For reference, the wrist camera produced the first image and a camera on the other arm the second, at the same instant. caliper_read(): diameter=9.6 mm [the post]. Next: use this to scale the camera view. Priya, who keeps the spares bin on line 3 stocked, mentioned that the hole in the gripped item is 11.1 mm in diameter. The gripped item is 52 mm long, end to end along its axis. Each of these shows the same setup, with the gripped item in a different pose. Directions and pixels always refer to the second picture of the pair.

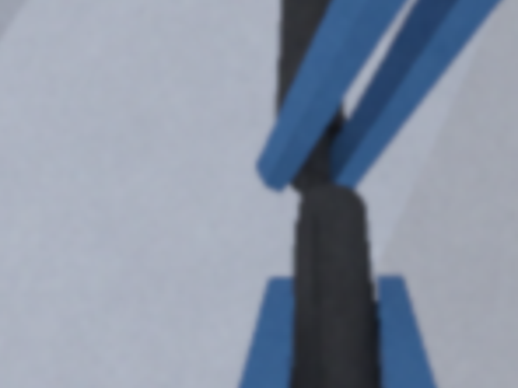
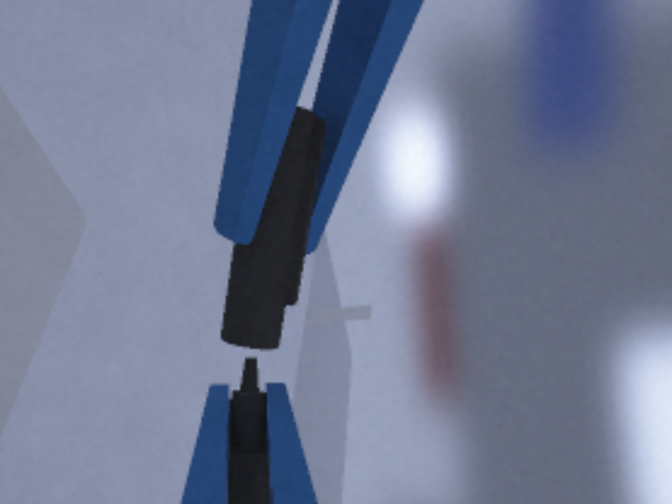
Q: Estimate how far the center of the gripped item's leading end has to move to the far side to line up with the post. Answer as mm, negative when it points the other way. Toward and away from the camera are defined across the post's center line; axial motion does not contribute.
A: 6.9
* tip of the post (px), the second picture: (251, 357)

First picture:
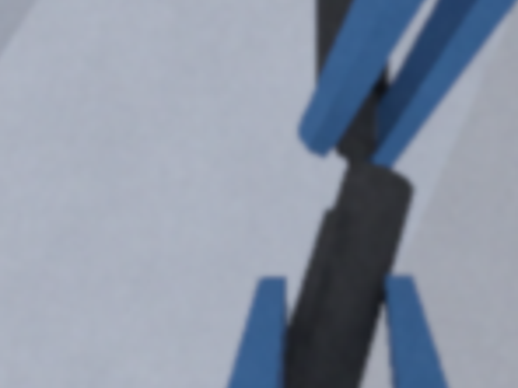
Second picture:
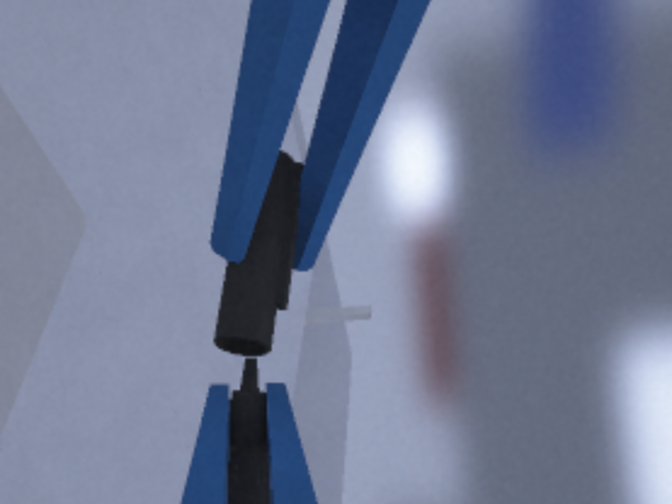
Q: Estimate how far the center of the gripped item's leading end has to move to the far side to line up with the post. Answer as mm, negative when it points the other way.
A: 4.1
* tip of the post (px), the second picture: (251, 357)
